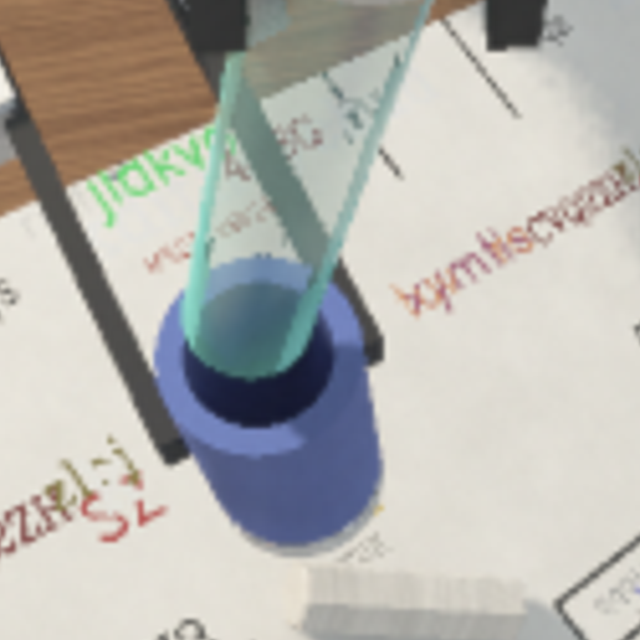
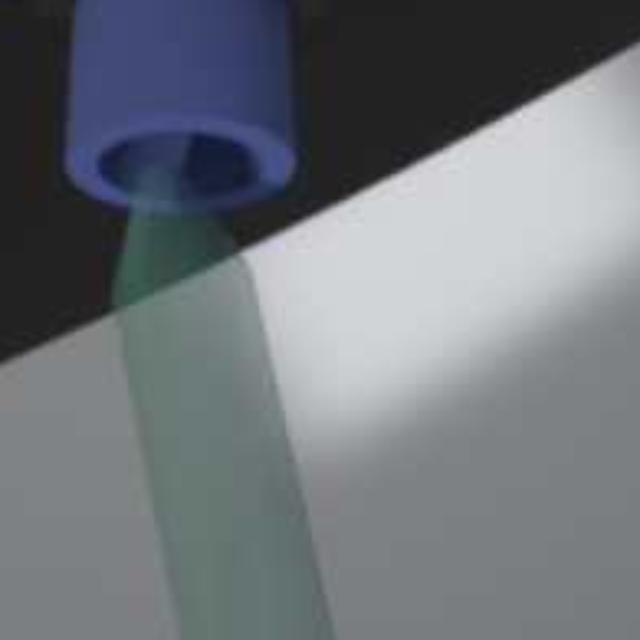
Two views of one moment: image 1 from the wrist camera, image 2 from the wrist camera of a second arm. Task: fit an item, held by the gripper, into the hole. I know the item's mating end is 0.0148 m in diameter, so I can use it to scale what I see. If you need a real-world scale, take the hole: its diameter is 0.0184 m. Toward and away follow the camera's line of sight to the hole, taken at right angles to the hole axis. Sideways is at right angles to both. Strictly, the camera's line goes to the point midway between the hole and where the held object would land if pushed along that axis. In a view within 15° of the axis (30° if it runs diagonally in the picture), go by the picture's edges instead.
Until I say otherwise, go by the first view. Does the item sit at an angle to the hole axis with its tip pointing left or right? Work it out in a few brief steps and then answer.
Tip at [236, 354]
50 mm back along its center line: [284, 180]
If it were straight, that would be at [174, 186]
The difference has a component of 105.3 px right
At about 10.55 px/mm, that's 105.3 / 10.55 = 10.0 mm
Its rear end leans asin(10.0 / 50) = 12° that way, so its tip points left
Answer: Left
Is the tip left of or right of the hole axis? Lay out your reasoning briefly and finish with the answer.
Tip at [236, 354], hole at [258, 354]
Gap along the axis ≈ 0.5 mm
Pushed straight in, it lands at [236, 356]
Its miss has a component of 20.7 px left
Scale that way ≈ 8.36 px/mm
Offset = 20.7 / 8.36 = 2.5 mm
Answer: Left
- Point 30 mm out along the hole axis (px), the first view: [227, 262]
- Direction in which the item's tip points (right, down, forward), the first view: [-0.18, 0.50, 0.85]
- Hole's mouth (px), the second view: [180, 168]
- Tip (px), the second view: [158, 169]
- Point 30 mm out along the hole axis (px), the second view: [180, 437]
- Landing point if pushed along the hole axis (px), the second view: [158, 164]
